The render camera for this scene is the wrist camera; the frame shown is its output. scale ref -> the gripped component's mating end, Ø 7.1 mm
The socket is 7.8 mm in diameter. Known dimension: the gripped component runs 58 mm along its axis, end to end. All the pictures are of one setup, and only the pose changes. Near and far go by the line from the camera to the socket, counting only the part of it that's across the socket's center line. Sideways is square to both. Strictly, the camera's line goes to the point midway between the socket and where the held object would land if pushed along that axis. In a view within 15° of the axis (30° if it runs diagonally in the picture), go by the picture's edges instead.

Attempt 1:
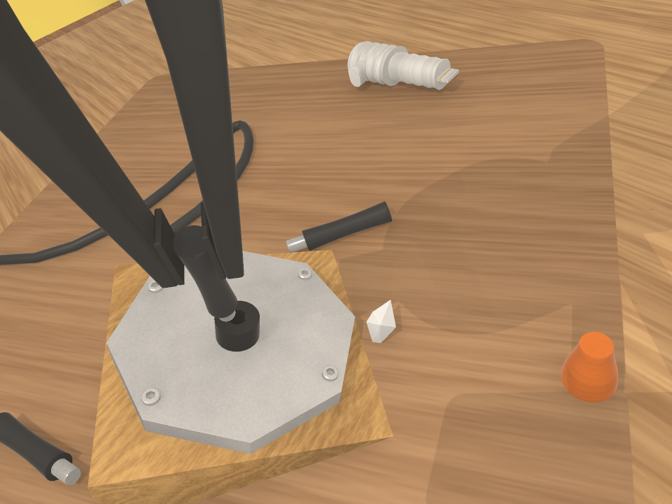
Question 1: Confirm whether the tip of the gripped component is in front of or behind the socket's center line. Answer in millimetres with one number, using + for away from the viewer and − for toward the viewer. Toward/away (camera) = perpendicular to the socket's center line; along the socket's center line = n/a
1
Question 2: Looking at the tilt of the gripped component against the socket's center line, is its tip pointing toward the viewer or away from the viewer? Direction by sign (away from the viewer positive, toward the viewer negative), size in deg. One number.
18
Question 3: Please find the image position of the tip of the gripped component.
(226, 313)
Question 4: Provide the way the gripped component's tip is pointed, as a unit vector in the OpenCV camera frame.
[0.00, 0.49, 0.87]

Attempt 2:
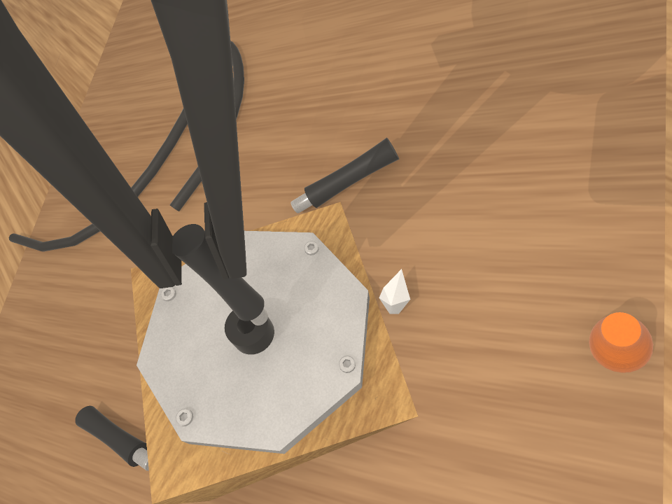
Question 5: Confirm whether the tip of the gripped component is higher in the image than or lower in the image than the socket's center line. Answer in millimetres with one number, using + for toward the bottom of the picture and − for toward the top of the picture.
-1
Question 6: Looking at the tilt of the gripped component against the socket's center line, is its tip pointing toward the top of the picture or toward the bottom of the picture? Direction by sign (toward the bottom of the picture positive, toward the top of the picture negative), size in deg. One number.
4
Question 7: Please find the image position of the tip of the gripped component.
(260, 317)
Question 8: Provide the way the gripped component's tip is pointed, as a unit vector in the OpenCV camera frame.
[0.28, 0.52, 0.81]

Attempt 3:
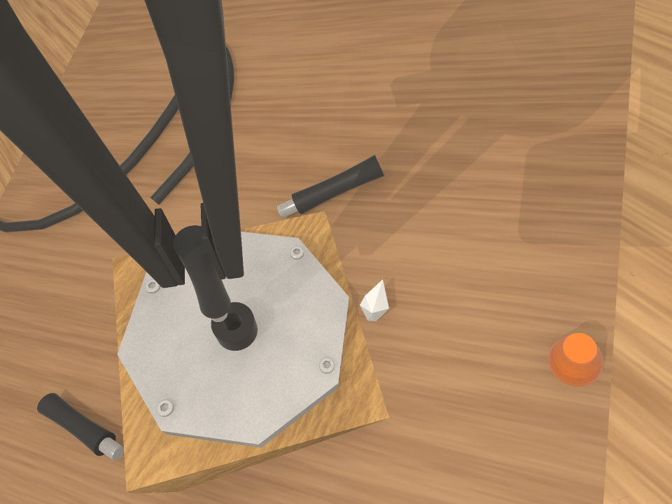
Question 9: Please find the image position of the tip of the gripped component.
(218, 314)
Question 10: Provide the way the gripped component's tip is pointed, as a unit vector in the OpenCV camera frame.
[-0.06, 0.50, 0.87]

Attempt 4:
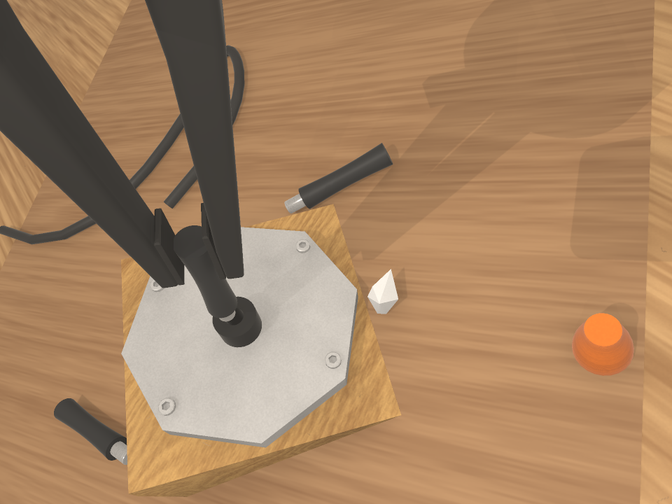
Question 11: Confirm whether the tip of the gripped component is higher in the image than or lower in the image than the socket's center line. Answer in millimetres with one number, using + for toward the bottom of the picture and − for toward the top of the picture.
0
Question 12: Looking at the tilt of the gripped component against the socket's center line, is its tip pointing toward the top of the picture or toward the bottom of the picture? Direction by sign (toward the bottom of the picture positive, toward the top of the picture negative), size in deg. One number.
-2
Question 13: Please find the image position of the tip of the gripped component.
(226, 313)
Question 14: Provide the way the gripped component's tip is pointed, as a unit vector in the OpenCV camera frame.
[0.00, 0.49, 0.87]

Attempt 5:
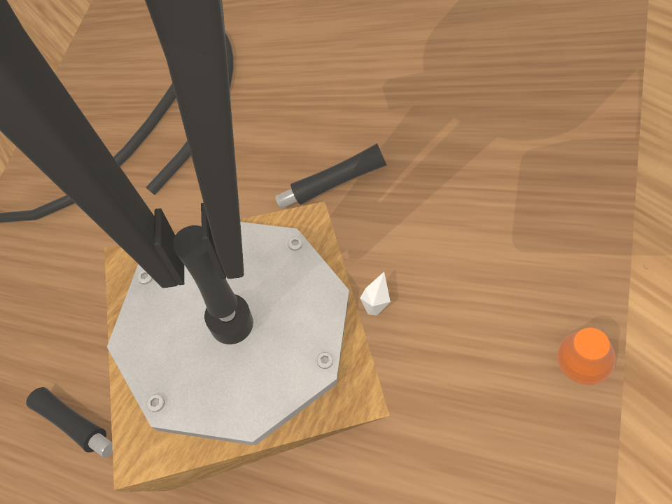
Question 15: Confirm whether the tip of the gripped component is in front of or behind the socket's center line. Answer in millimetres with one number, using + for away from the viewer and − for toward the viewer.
0
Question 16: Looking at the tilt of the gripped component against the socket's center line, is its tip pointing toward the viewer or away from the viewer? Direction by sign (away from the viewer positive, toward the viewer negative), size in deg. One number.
0
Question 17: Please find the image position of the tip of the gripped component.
(226, 313)
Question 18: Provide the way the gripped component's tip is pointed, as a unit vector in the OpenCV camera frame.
[0.00, 0.49, 0.87]

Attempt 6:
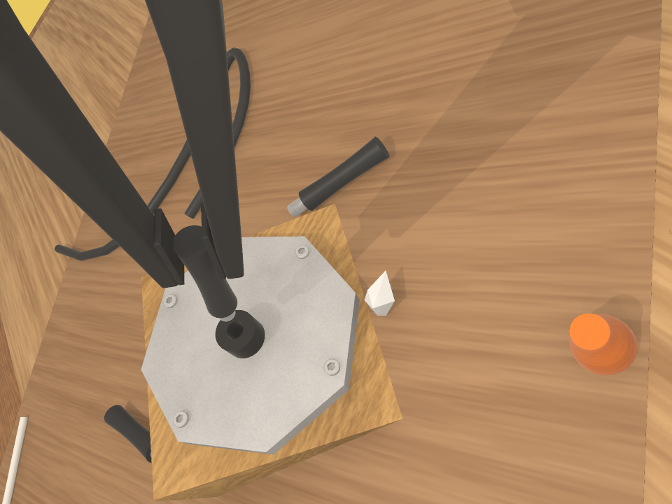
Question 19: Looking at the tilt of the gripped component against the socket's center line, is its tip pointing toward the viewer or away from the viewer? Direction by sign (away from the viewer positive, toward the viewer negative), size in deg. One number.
11
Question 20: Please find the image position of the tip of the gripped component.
(226, 313)
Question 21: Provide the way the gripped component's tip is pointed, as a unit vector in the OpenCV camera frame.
[0.00, 0.49, 0.87]

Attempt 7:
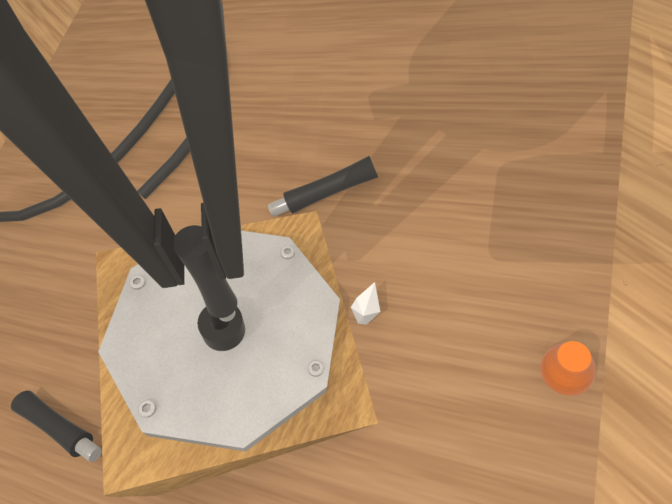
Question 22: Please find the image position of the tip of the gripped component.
(226, 313)
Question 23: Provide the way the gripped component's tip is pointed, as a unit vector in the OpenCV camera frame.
[0.00, 0.49, 0.87]

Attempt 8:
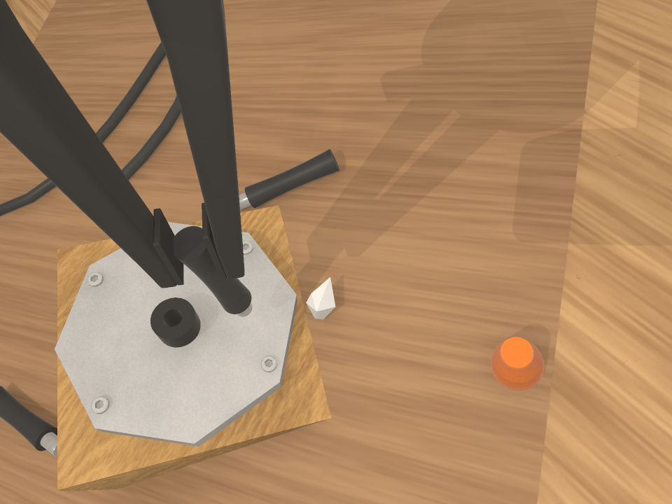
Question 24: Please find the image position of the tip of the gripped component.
(244, 308)
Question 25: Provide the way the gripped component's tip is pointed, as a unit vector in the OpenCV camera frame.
[0.13, 0.45, 0.88]
